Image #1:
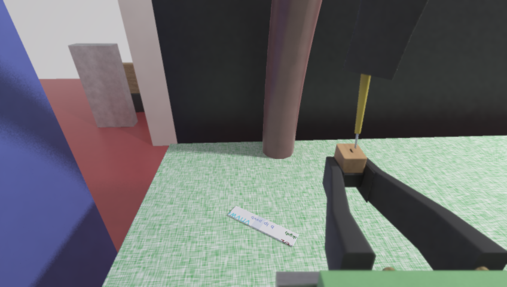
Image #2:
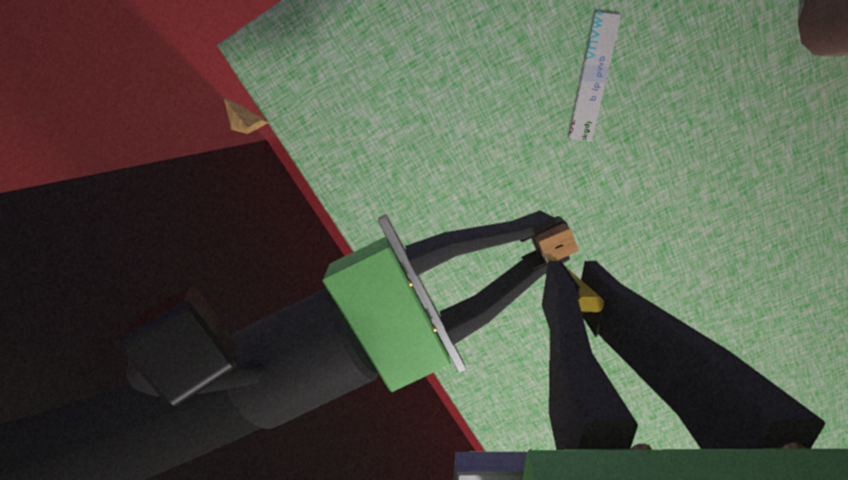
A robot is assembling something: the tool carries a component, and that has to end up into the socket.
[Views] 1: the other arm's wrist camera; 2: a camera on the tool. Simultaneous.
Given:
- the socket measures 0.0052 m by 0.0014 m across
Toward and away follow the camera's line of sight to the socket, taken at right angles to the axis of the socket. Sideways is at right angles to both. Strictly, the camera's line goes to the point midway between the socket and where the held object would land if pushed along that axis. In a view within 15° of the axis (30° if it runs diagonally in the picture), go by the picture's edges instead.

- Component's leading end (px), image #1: (355, 146)
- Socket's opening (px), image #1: (351, 150)
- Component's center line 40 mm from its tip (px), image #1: (364, 84)
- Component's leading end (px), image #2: (547, 254)
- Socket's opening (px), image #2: (559, 246)
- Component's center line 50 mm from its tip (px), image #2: (573, 284)
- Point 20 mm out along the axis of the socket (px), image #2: (569, 259)
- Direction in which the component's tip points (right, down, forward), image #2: [0.07, -0.25, 0.97]
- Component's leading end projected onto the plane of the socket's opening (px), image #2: (543, 249)
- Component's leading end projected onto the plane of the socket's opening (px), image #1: (352, 157)
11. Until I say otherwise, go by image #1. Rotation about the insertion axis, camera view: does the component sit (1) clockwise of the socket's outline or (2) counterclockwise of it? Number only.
1
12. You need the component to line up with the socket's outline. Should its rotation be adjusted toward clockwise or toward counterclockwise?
It should be adjusted toward counterclockwise.
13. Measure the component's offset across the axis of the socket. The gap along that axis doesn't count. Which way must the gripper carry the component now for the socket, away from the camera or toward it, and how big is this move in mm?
Away from the camera, 8.6 mm.
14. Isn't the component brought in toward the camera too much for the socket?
Yes
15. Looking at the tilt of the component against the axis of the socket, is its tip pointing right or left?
Right
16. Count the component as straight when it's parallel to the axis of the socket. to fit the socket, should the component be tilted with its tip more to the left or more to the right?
left
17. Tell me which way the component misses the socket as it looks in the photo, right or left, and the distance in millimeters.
Right, 1.9 millimeters
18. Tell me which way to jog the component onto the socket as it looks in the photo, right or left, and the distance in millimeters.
Left, 1.9 millimeters
